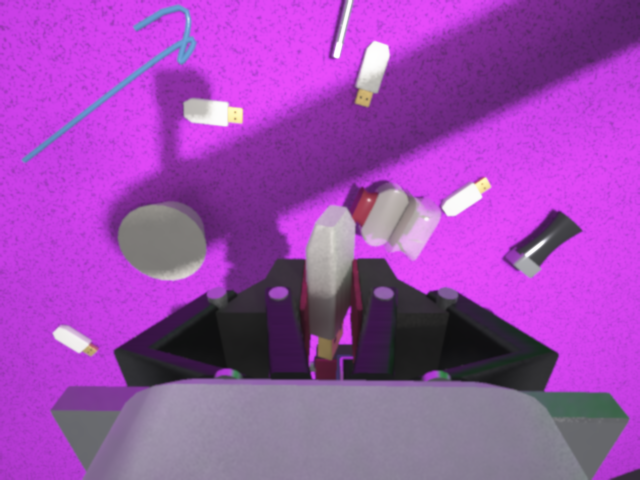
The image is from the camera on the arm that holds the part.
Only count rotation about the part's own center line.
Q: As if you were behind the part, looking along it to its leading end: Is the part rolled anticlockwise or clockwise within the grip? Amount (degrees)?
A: clockwise, 20 degrees
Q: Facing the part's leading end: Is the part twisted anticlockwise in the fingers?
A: yes
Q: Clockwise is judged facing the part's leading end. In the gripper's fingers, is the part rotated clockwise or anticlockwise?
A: anticlockwise
